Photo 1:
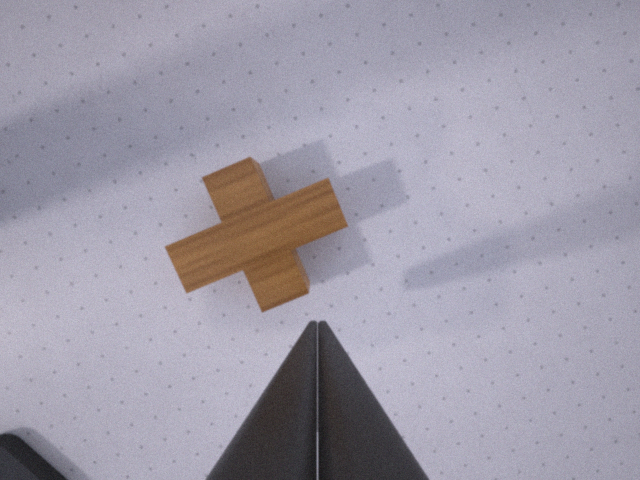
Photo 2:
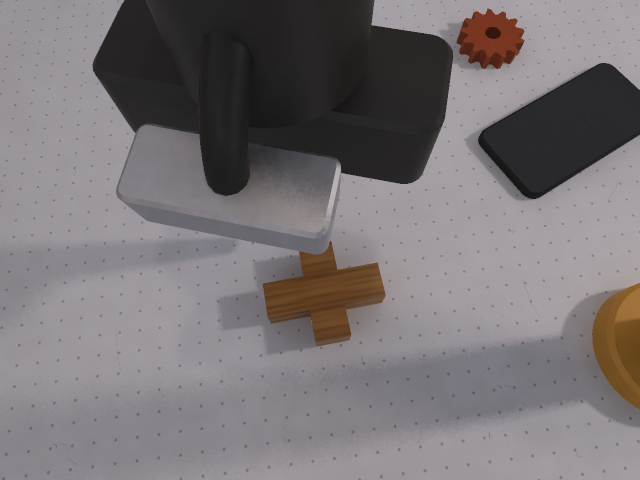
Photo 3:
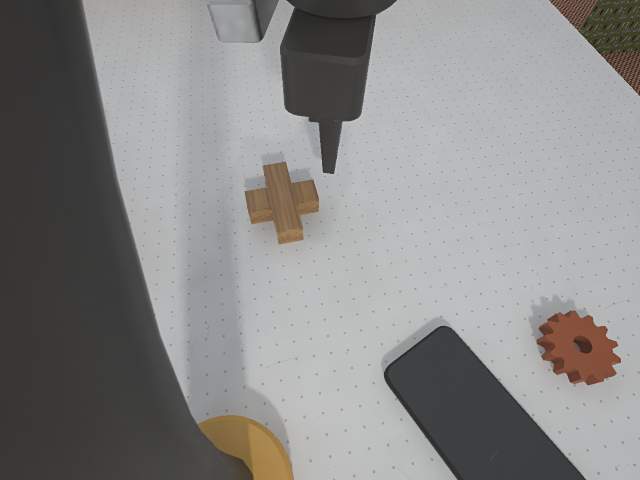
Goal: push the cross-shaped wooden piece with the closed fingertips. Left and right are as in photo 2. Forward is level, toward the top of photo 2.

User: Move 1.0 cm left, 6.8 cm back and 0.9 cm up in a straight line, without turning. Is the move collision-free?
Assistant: Yes
